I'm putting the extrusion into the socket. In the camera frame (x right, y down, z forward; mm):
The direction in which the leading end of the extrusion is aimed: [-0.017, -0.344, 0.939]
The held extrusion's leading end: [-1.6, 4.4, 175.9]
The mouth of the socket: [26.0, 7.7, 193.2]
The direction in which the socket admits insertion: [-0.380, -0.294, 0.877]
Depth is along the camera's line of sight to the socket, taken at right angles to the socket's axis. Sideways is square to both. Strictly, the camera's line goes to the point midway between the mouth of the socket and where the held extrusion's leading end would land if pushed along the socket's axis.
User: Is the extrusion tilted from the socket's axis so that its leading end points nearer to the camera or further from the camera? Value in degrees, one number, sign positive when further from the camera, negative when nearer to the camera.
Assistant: 16
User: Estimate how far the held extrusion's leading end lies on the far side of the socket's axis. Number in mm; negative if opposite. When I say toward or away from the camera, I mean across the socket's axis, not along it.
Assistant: -29.6
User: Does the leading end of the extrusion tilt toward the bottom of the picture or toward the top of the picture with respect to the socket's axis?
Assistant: Up
